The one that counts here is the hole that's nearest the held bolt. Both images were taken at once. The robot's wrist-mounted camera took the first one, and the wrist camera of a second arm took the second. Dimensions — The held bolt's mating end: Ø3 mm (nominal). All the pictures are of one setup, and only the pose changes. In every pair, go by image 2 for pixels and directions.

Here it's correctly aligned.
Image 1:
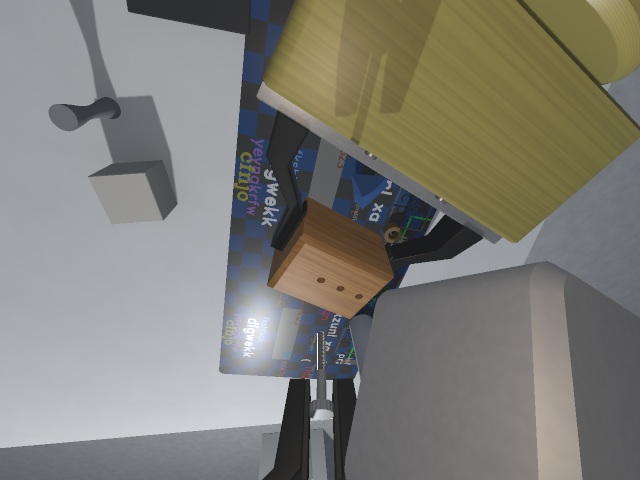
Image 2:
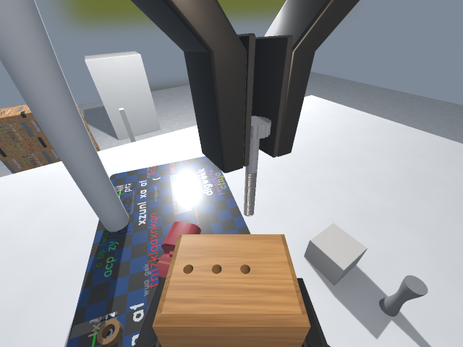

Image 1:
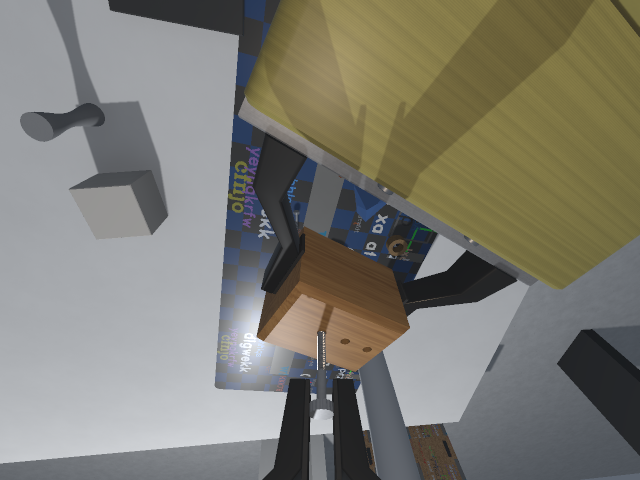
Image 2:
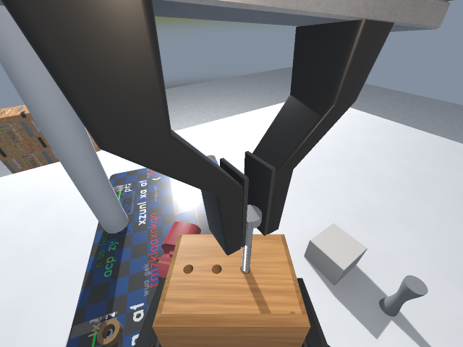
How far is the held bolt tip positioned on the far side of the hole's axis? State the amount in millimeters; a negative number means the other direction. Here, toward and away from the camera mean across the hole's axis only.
0
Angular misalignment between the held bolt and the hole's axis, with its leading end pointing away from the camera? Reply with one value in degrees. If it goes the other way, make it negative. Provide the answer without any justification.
0
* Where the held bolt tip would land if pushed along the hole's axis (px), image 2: (245,268)
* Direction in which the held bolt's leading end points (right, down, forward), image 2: [0.00, 0.85, 0.53]

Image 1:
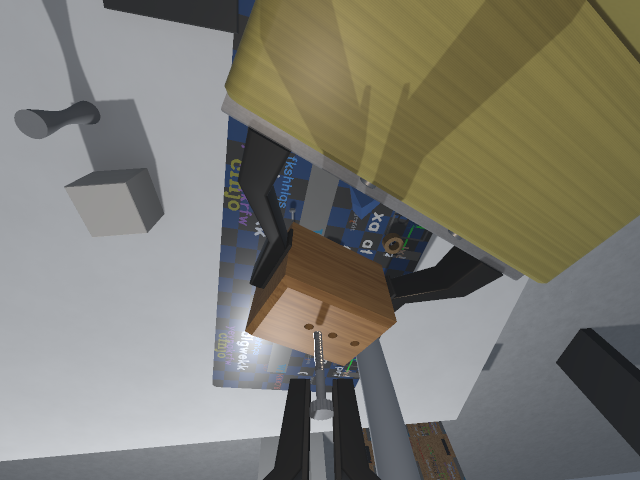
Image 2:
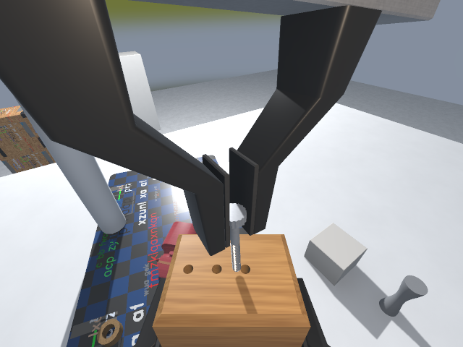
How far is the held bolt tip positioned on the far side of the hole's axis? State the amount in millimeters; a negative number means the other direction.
-1
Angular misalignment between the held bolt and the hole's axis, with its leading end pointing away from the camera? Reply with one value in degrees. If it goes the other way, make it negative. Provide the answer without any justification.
2
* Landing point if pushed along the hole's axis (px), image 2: (236,271)
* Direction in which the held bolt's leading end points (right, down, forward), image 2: [0.05, 0.83, 0.55]

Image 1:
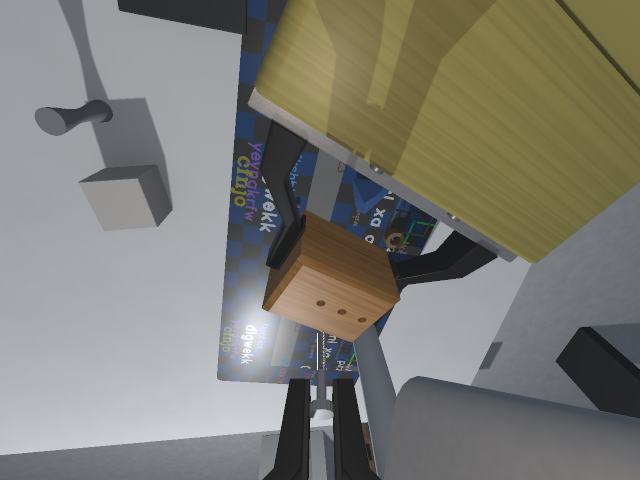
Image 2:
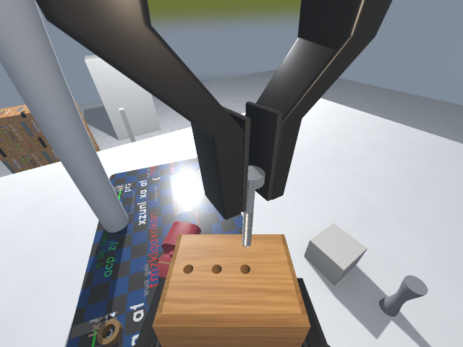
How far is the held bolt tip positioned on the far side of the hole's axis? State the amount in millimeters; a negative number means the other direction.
0
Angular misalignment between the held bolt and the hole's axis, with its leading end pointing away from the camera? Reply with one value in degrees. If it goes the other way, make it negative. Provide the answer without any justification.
0
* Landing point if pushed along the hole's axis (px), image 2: (244,269)
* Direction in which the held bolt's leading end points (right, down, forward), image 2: [0.00, 0.85, 0.53]
